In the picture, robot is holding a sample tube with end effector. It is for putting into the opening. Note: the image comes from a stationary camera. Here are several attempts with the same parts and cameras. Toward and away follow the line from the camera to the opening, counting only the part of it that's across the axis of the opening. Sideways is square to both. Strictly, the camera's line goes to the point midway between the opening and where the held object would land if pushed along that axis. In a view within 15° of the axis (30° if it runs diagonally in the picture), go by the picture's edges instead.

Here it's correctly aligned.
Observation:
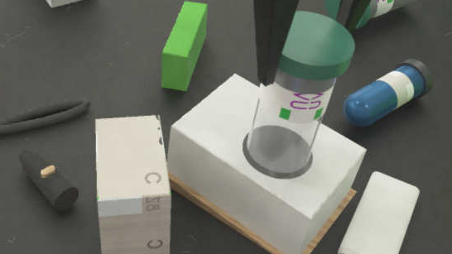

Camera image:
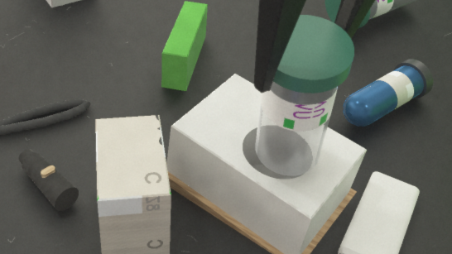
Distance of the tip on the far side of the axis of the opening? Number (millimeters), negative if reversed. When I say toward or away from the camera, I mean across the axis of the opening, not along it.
-2.6
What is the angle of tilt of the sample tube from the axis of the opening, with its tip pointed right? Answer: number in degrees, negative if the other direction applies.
3.7
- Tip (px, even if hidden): (287, 149)
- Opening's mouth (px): (277, 151)
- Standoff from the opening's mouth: 5.4 mm

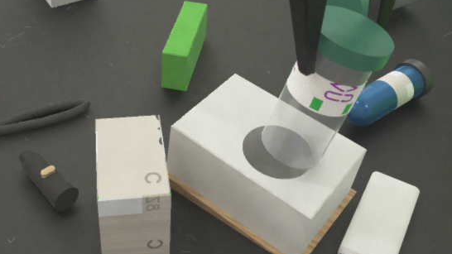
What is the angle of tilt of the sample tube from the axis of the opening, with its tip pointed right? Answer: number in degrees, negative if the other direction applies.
-8.5
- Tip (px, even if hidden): (290, 147)
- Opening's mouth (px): (277, 151)
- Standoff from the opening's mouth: 4.0 mm

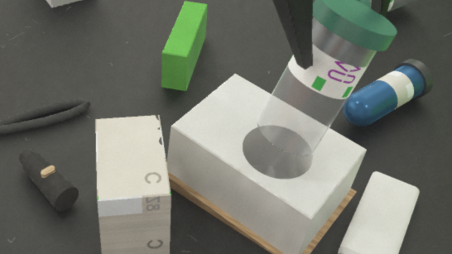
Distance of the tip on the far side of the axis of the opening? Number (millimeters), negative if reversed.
1.7
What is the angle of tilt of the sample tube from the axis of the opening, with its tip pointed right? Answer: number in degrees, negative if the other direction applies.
-12.3
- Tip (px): (285, 136)
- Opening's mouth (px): (277, 151)
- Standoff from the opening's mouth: 8.9 mm

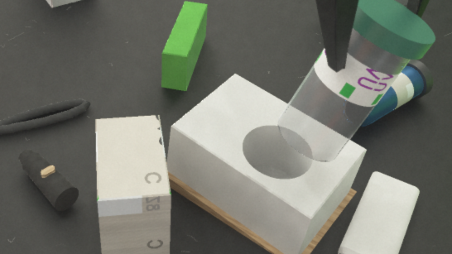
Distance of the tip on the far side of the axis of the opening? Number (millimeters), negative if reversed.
-6.0
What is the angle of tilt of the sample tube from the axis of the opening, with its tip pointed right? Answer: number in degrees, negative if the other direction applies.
-14.5
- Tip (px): (306, 138)
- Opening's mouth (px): (277, 151)
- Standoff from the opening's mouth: 19.3 mm

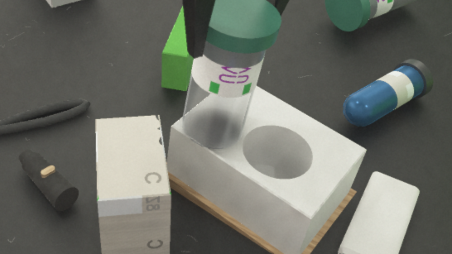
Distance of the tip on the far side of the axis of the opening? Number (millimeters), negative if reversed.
3.5
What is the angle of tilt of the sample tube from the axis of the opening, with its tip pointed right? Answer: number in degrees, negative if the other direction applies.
-2.2
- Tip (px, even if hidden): (211, 127)
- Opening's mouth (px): (277, 151)
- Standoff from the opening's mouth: 0.9 mm

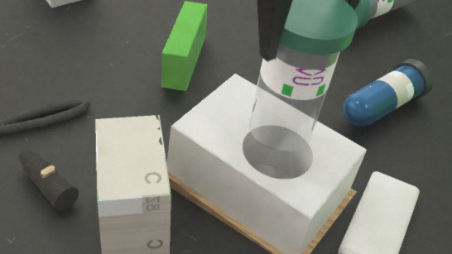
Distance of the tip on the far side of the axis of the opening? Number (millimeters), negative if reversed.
3.8
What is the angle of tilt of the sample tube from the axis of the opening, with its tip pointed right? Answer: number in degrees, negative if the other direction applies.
0.0
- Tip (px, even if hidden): (279, 129)
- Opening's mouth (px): (277, 151)
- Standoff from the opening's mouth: 10.0 mm

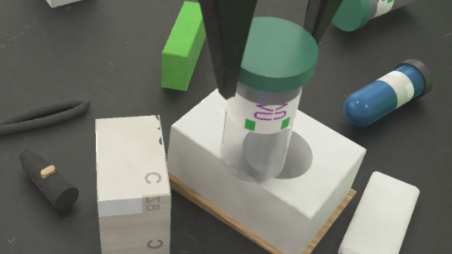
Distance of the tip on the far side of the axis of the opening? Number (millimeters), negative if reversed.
-11.5
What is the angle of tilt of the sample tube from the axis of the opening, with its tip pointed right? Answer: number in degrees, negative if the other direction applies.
2.5
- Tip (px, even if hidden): (251, 157)
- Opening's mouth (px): (277, 151)
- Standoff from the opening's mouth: 3.8 mm
